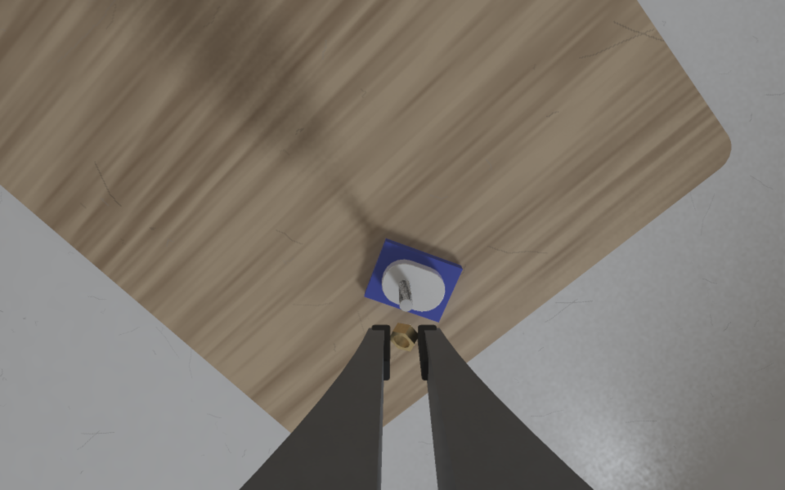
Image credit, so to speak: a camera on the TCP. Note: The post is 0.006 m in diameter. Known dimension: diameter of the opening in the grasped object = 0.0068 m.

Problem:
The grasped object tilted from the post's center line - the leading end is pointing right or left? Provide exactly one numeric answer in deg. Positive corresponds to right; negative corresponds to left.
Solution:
28
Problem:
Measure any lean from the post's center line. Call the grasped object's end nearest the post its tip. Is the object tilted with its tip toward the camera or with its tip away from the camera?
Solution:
It's tilted 21° with its tip toward the camera.
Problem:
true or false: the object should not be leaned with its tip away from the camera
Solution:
false
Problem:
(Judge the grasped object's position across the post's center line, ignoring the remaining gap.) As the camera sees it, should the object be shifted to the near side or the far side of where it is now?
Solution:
the near side
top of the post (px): (406, 305)
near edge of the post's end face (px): (405, 299)
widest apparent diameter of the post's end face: 13 px
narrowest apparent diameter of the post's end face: 12 px
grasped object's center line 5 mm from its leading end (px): (401, 341)
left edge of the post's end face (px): (399, 306)
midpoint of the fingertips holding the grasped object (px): (404, 333)
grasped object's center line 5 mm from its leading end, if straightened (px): (407, 338)
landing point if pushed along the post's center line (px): (405, 311)
